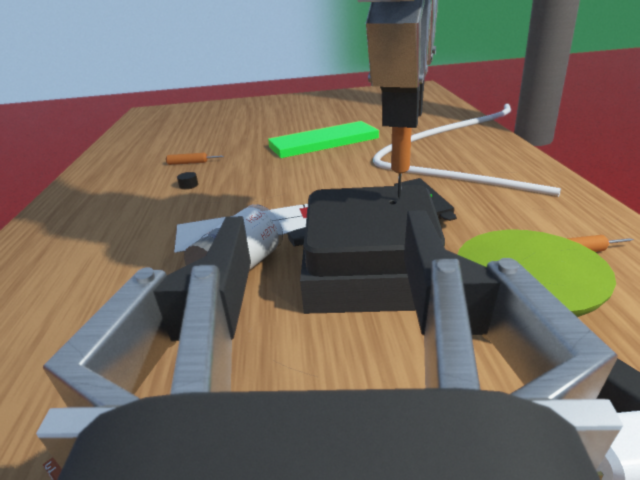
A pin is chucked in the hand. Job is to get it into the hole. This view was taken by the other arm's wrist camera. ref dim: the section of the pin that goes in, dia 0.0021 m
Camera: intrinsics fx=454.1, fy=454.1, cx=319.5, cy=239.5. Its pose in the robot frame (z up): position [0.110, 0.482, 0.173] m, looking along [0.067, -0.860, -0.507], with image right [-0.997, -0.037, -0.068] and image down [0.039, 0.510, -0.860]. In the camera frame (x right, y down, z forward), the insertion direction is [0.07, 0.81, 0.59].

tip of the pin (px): [399, 199]
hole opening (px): [392, 202]
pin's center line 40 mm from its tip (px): [401, 138]
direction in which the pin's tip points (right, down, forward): [0.07, 0.81, 0.59]
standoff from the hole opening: 0.3 mm
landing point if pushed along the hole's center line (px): [399, 199]

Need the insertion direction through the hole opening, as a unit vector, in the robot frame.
[0.00, -0.09, -1.00]

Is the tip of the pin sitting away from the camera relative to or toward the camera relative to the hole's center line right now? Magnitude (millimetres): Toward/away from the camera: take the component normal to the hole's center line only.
away, 3.1 mm

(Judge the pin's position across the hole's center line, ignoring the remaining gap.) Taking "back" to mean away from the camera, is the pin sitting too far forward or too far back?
too far back

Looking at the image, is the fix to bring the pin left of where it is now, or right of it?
The fix is to bring it left.

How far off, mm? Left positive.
-3.9 mm

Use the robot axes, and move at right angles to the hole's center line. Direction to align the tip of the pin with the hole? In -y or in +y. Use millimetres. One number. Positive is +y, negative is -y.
2.6

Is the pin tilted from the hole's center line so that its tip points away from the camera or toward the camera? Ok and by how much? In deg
0°

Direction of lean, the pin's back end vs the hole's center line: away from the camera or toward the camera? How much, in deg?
0°

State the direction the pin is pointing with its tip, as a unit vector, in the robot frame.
[0.00, -0.09, -1.00]
